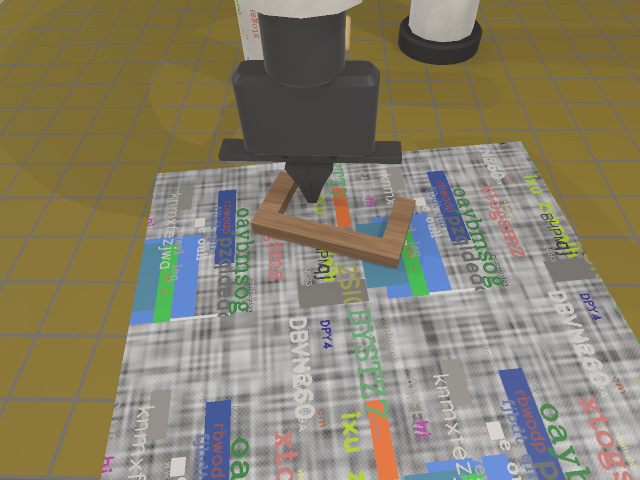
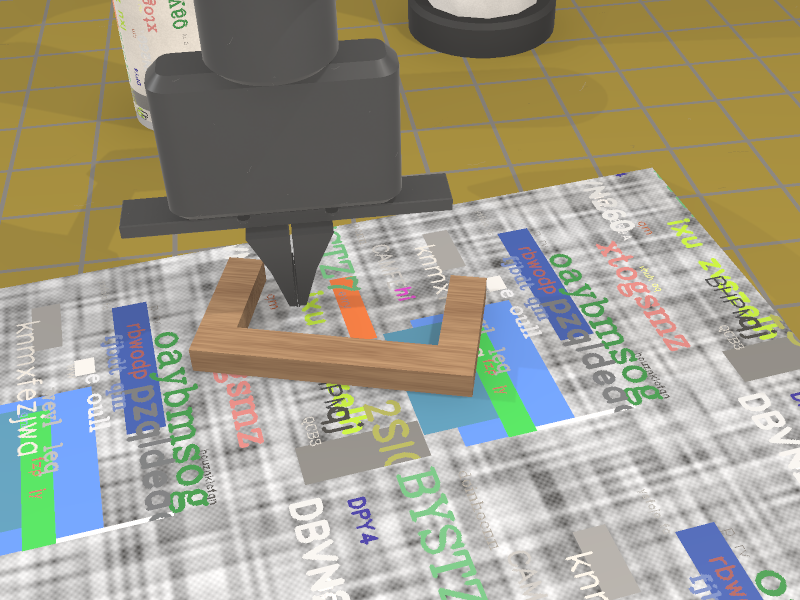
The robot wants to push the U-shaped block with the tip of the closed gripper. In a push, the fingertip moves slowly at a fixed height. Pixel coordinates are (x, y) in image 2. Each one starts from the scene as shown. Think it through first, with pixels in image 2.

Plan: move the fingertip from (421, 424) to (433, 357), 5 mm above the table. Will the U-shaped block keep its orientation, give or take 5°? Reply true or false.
Center of mass: (339, 337)
Looking along the push, its line passes 39 mm right of the center of mass.
Pushing on the right turns it counterclockwise.
Answer: false

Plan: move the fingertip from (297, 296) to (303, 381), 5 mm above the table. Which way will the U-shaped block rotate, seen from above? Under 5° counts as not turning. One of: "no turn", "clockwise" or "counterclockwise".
Center of mass: (339, 337)
Looking along the push, its line passes 16 mm right of the center of mass.
Pushing on the right turns it counterclockwise.
Answer: counterclockwise
